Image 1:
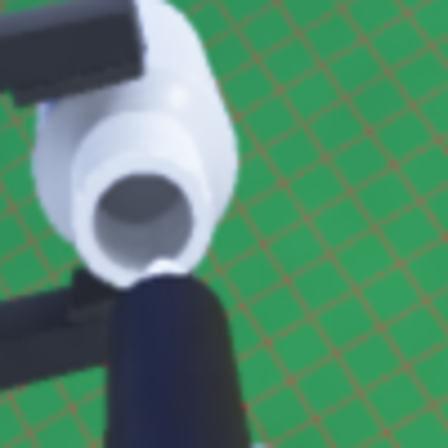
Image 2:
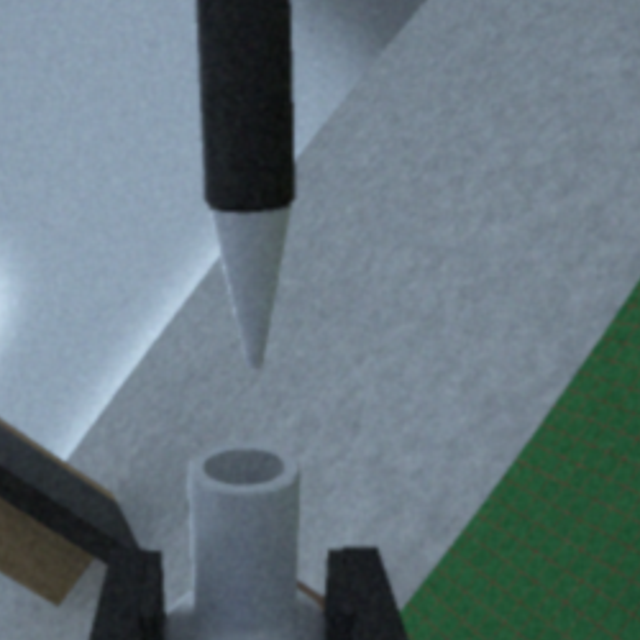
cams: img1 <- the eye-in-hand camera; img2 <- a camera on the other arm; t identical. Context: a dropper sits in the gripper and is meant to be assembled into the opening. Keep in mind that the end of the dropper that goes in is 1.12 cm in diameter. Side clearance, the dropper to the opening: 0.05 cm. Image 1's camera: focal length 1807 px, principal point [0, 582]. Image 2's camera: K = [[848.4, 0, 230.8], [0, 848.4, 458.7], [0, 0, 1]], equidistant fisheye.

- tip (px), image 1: [162, 268]
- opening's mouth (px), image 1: [142, 222]
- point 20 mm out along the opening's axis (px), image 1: [149, 269]
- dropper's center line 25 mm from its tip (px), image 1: [167, 334]
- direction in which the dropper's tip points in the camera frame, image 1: [0.06, -0.42, 0.91]
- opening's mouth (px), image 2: [244, 466]
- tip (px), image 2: [254, 366]
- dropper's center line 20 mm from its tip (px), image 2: [250, 228]
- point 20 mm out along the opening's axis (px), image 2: [242, 336]
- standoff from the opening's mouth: 15.2 mm
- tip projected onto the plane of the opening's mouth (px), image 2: [255, 462]
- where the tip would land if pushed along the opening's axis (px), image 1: [156, 233]
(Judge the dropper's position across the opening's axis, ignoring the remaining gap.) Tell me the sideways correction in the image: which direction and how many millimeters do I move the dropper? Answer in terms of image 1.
Left, 1.7 mm
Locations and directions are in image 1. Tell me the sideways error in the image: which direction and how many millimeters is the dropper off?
Right, 1.7 mm
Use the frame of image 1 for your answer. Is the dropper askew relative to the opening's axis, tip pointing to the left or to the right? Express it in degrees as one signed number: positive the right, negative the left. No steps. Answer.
+1
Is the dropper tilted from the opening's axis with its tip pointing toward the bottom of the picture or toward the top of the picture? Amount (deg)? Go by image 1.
down, 1°
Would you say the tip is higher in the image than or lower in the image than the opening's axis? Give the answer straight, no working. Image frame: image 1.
lower
